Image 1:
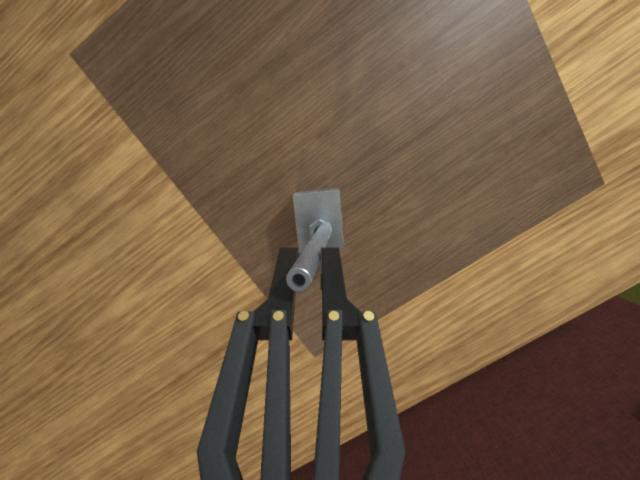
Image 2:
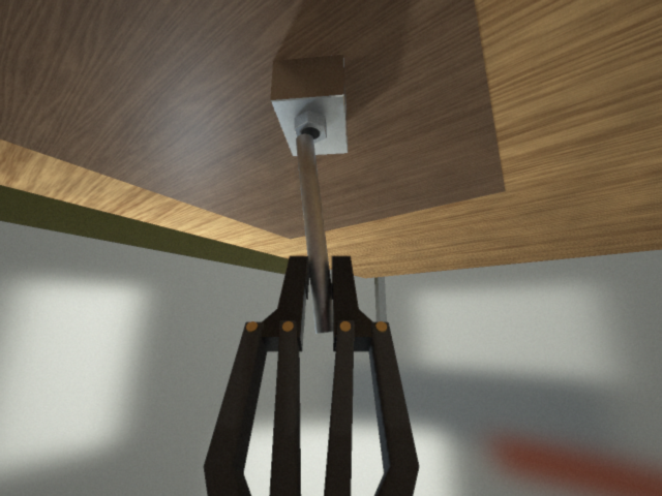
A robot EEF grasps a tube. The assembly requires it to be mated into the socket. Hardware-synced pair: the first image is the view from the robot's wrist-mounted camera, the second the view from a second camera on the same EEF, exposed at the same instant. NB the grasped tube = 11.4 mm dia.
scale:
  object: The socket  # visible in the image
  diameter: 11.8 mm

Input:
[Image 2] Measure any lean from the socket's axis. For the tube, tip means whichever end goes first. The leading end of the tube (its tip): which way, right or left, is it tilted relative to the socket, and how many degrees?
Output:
Left, 7°

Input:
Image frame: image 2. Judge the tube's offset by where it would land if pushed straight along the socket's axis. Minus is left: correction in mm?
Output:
3.8 mm

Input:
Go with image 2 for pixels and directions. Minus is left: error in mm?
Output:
-3.8 mm

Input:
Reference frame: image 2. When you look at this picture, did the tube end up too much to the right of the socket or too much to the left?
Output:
left

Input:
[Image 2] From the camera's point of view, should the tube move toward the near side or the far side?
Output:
Toward the near side.

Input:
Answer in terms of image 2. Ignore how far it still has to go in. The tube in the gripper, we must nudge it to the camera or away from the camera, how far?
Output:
To the camera, 3.5 mm.

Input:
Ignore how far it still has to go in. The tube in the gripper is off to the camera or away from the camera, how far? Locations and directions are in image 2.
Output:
Away from the camera, 3.5 mm.
